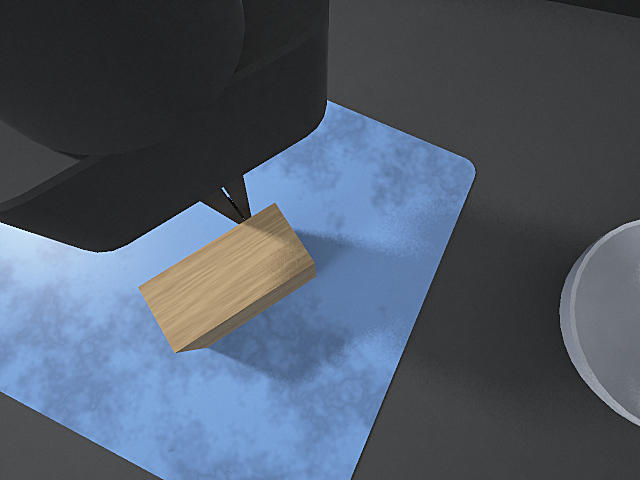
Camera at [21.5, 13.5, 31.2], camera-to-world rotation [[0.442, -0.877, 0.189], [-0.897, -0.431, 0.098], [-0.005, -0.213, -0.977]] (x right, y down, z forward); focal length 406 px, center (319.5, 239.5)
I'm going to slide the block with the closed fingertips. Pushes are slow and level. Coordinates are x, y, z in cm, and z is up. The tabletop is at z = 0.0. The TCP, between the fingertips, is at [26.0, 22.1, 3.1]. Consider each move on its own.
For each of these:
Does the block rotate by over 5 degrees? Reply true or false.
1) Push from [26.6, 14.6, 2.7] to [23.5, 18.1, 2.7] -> false
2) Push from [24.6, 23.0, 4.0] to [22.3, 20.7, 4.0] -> false
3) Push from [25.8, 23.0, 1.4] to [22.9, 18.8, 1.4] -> true
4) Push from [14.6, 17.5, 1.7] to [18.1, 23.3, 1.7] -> true
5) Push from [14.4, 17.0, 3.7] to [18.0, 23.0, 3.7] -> true
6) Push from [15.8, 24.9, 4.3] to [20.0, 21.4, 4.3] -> false
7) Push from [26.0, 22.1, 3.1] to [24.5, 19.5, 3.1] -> true
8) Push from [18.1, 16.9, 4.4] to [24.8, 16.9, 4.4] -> true
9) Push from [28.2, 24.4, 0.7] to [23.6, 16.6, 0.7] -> true
